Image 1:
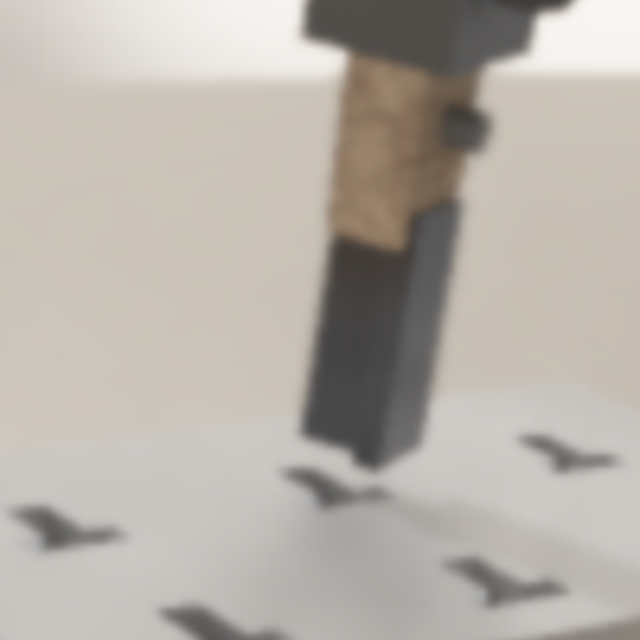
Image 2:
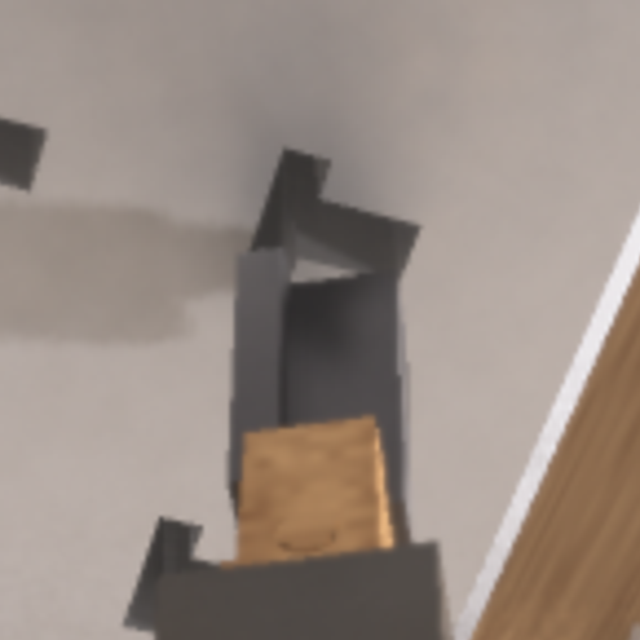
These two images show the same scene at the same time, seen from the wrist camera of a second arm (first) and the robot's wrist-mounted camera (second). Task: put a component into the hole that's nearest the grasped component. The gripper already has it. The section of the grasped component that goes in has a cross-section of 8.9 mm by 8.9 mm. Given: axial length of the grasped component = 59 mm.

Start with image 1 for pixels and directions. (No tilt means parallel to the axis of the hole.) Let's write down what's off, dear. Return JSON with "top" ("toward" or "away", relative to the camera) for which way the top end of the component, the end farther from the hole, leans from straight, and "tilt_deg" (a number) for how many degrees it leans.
{"top": "toward", "tilt_deg": 1.5}
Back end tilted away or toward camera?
toward
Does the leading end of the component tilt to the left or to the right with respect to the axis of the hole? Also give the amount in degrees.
2.9° left
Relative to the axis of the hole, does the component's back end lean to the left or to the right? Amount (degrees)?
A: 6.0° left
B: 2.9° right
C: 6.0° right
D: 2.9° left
B
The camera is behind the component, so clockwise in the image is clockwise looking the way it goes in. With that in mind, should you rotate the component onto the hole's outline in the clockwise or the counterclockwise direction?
Rotate it in the clockwise direction.
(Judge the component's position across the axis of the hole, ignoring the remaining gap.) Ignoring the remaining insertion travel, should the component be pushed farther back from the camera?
No.
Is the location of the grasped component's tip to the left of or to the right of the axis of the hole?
Right
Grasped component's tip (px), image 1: [353, 446]
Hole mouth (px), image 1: [324, 485]
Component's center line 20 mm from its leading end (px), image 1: [390, 221]
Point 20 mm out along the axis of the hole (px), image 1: [348, 257]
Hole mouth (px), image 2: [336, 235]
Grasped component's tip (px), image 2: [325, 305]
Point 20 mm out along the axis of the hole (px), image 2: [358, 433]
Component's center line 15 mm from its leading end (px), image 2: [325, 457]
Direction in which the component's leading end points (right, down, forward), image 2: [0.00, -0.70, 0.72]
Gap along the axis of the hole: 3.2 mm
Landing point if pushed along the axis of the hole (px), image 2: [322, 276]
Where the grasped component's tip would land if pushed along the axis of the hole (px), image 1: [349, 481]
